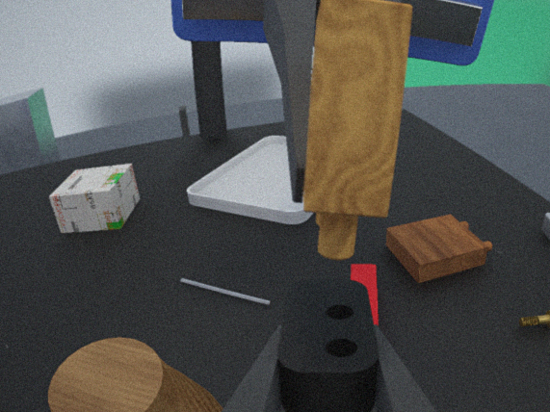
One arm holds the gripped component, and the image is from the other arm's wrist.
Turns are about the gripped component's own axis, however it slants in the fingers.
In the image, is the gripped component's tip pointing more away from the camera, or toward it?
Away

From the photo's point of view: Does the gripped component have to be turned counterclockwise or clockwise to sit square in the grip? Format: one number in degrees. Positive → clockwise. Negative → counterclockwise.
0

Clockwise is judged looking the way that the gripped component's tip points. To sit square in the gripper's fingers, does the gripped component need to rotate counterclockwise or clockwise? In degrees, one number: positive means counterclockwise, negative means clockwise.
0
